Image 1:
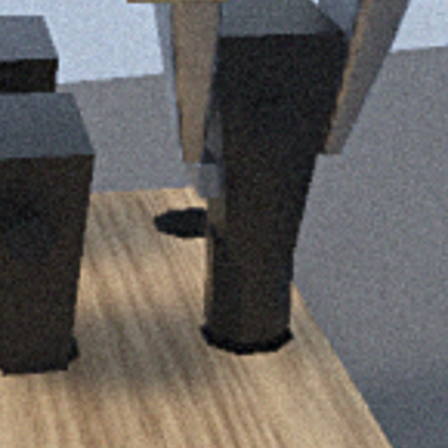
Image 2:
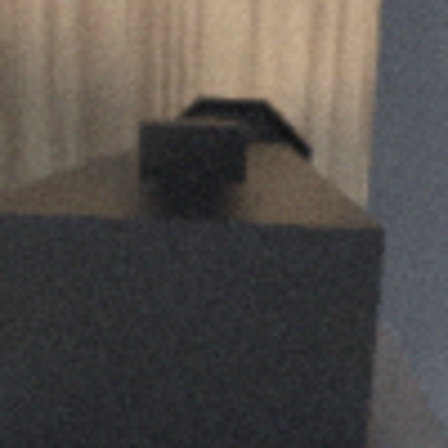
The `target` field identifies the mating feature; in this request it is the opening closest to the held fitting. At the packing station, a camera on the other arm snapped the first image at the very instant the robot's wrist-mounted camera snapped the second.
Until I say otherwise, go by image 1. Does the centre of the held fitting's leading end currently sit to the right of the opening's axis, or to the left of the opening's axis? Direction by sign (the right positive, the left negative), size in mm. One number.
0

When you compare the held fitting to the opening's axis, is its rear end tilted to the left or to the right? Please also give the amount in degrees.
0°
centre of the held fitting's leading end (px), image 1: (246,323)
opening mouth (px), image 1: (246,332)
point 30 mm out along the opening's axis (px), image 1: (251,201)
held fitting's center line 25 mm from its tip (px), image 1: (250,213)
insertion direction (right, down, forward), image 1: [-0.04, 0.88, 0.47]
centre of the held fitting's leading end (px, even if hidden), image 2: (228,181)
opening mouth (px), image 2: (230,176)
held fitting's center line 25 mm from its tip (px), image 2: (212,256)
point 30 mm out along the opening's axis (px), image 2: (210,267)
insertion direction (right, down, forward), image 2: [-0.01, -0.44, 0.90]
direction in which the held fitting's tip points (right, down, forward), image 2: [-0.01, -0.44, 0.90]
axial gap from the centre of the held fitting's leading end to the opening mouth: 2 mm
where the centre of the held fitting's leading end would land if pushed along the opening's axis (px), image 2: (230,176)
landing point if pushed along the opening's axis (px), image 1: (246,332)
